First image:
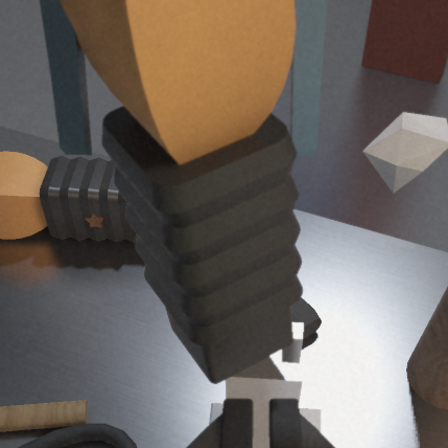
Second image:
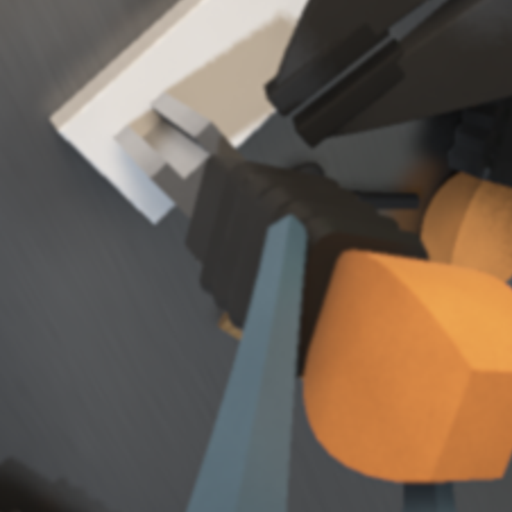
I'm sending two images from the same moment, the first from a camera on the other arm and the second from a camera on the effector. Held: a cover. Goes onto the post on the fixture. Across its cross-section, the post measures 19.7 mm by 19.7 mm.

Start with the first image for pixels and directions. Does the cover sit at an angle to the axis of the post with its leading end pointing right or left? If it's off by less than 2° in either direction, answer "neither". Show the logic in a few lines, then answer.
Leading end at (231,334)
50 mm back along its center line: (199,163)
If it were straight, that would be at (231,163)
The difference has a component of 31.9 px left
At about 5.21 px/mm, that's 31.9 / 5.21 = 6.1 mm
Its back end leans asin(6.1 / 50) = 7° that way, so its leading end points right
So: right
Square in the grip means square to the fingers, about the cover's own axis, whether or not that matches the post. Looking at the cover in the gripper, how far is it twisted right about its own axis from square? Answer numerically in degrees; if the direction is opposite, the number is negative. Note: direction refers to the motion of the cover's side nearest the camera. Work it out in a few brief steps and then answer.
Across its leading end, its midline runs from (190,355) to (271,313)
Square in the fingers, that would run from (185,337) to (278,330)
So it's rolled about 30° right
So: 30
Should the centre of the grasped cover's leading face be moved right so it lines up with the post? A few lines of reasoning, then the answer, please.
Leading end at (231,334), post at (265,348)
Gap along the axis ≈ 5.8 mm
Pushed straight on, it lands at (231,348)
Its miss has a component of 34.0 px left
Scale that way ≈ 3.8 px/mm
Offset = 34.0 / 3.8 = 8.9 mm
So: yes
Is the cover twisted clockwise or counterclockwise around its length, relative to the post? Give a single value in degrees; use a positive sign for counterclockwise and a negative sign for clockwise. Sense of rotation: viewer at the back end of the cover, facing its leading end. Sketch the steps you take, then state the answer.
Across its leading end, its midline runs from (190,355) to (271,313)
Matched to the post, that would run from (185,335) to (278,333)
So it's rolled about 34° counterclockwise
So: 34
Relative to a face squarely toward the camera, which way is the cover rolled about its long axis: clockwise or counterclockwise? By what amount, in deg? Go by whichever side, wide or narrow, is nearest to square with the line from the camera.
counterclockwise, 22°
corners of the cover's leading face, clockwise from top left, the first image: (169,326), (247,287), (296,342), (213,387)
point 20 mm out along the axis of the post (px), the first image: (269,295)
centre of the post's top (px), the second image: (208,179)
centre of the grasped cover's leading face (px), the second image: (241,209)
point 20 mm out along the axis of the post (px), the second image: (232,199)
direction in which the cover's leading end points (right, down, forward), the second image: [-0.51, -0.41, 0.76]
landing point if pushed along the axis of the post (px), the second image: (234,203)
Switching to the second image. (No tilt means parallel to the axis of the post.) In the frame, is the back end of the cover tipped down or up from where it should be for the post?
down
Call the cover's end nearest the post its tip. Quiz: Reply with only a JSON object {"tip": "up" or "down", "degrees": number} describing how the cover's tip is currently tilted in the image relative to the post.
{"tip": "up", "degrees": 5}
